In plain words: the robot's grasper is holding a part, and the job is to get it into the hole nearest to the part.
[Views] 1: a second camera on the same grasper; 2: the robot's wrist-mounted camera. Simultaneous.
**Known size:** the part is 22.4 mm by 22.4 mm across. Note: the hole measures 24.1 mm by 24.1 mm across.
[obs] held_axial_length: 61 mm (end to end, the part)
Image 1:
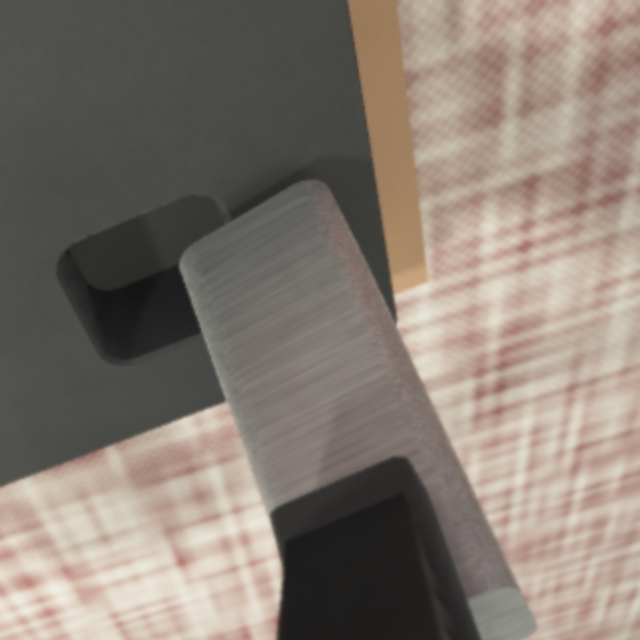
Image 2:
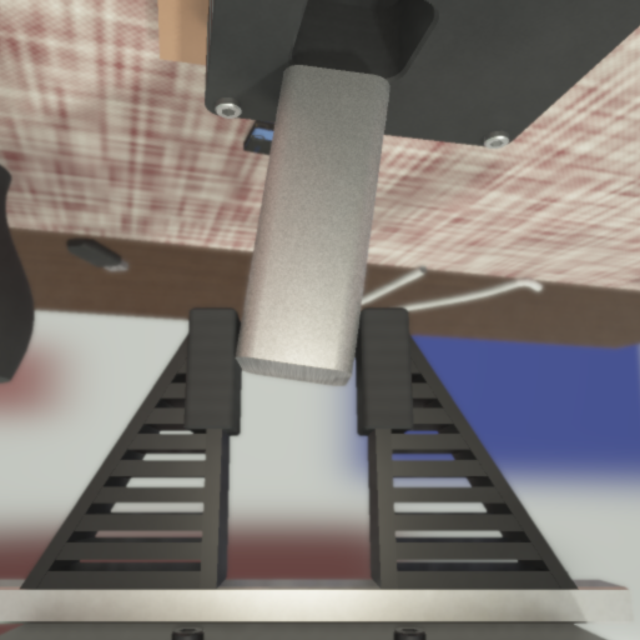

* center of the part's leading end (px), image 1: [273, 262]
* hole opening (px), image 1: [159, 286]
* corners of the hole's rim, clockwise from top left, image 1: [50, 255], [215, 187], [256, 314], [112, 370]
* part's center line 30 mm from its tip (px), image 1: [343, 431]
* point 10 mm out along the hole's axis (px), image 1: [173, 332]
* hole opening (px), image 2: [359, 40]
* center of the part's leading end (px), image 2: [334, 102]
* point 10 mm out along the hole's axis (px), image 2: [360, 87]
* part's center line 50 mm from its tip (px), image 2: [301, 321]
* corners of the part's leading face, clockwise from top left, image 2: [282, 62], [392, 77], [378, 136], [285, 124]
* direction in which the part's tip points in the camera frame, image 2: [0.15, -0.97, 0.19]
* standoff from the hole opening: 3.3 mm
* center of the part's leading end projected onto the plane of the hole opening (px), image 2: [334, 88]
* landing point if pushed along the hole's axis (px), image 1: [267, 247]
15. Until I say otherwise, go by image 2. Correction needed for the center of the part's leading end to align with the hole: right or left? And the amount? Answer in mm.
right, 5.3 mm
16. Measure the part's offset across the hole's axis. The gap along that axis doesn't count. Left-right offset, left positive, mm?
5.3 mm
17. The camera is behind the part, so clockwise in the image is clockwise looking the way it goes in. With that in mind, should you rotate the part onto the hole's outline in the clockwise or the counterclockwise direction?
Rotate it in the clockwise direction.
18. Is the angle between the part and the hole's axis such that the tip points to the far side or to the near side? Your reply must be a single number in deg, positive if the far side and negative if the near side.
2
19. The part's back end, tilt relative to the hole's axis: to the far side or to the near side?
near side
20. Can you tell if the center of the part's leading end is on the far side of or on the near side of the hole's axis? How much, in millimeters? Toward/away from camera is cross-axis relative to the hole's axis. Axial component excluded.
far side, 15.5 mm
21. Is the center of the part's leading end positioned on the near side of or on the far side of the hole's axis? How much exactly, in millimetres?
far side, 15.5 mm
